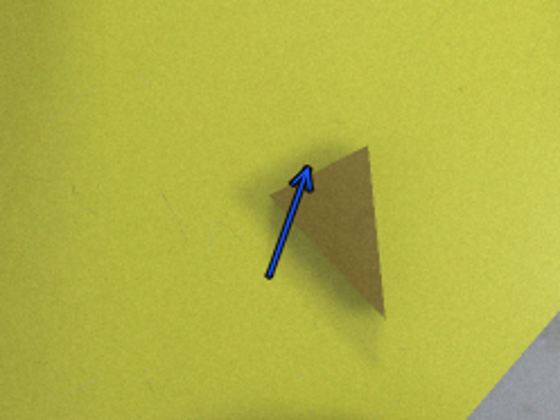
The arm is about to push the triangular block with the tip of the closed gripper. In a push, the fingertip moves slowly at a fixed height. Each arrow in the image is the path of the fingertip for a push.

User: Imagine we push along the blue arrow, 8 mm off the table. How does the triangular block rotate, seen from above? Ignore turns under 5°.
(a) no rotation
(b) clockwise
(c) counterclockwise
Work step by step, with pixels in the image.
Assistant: The push goes from (269, 275) to (307, 169).
In the image, it goes mostly up.
The center of mass is at (340, 222).
The push's line passes left of the center of mass.
Pushing up, left of the center of mass, turns it clockwise.
Answer: b
